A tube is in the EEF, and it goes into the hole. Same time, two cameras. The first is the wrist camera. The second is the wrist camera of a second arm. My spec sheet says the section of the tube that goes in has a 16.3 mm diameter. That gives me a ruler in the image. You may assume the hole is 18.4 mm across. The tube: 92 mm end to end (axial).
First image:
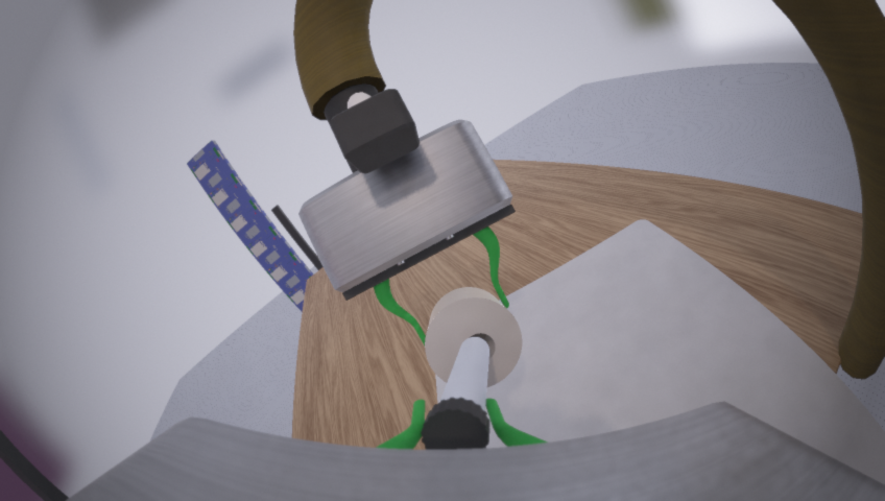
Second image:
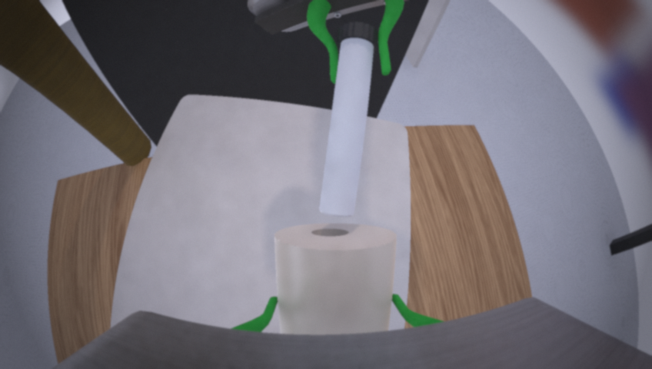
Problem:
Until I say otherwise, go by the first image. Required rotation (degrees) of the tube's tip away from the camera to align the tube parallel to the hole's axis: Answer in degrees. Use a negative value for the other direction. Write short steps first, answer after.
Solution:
Tip at [474, 350]
50 mm back along its center line: [467, 385]
If it were straight, that would be at [484, 386]
The difference has a component of 5.7 px closer to the camera
At about 2.15 px/mm, that's 5.7 / 2.15 = 2.7 mm
Its rear end leans asin(2.7 / 50) = 3° that way, so its tip points farther from the camera
Final answer: -3
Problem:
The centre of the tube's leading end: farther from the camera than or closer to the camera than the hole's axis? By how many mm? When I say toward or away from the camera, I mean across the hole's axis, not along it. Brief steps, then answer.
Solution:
The first image: tip at [474, 350], hole at [480, 348]
The second image: tip at [336, 213], hole at [330, 232]
Let g be the gap along the axis, d the offset away from the first image's camera, and s the offset to the right in the first image
s ≈ -3.2 mm
In the first image it looks 0.4 mm out along the axis: 0.31 g + 0.95 d + 0.02 s = 0.4
In the second image it looks 8.9 mm out along the axis: 0.98 g + 0.2 d + 0.03 s = 8.9
Solving: g = 9.7 mm, d = -2.7 mm
Final answer: Closer, 2.7 mm
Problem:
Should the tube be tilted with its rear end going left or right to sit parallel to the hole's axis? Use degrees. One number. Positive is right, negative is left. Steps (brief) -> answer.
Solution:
Tip at [474, 350]
50 mm back along its center line: [467, 385]
If it were straight, that would be at [484, 386]
The difference has a component of 16.5 px left
At about 2.43 px/mm, that's 16.5 / 2.43 = 6.8 mm
Its rear end leans asin(6.8 / 50) = 8° that way, so its tip points right
Final answer: +8
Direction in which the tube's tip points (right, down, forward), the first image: [0.16, 0.01, 0.99]
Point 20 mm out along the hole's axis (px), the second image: [330, 191]
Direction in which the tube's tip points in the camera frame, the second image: [-0.13, 0.99, 0.08]
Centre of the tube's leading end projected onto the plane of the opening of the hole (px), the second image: [336, 233]
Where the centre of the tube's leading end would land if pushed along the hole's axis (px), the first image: [473, 345]
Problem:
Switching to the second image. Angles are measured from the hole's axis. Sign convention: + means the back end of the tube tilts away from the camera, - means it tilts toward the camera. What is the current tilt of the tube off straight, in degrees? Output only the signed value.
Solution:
-4
